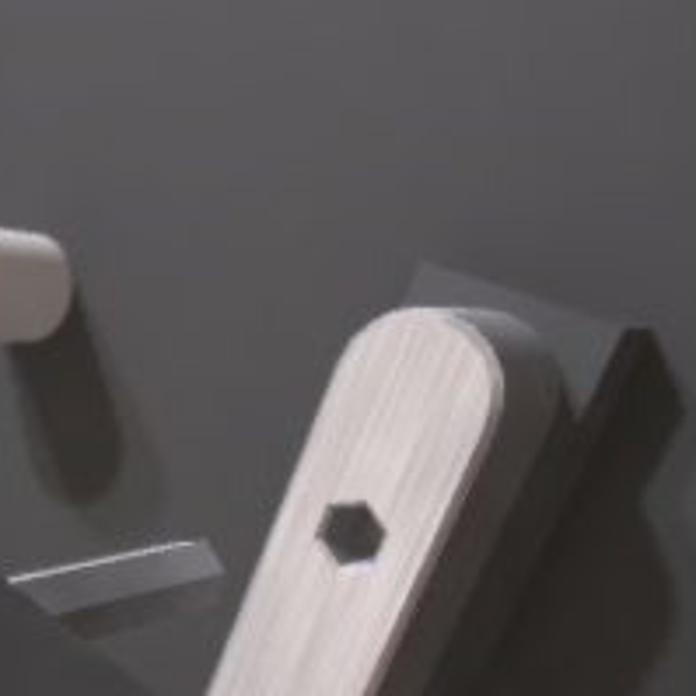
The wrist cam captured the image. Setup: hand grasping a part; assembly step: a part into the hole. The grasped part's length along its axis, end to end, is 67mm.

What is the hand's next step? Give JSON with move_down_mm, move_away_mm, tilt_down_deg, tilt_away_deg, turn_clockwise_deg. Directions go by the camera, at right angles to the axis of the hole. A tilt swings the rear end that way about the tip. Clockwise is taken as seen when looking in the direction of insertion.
{"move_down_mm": 0.1, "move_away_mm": 0.3, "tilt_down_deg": 0, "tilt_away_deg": 0, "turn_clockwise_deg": 0}
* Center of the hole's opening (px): [350, 536]
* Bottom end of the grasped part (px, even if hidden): [196, 573]
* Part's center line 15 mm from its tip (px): [109, 594]
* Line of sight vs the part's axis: 34.1°
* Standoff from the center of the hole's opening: 35 mm
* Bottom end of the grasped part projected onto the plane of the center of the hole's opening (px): [352, 535]
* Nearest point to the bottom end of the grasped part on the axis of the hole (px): [194, 574]
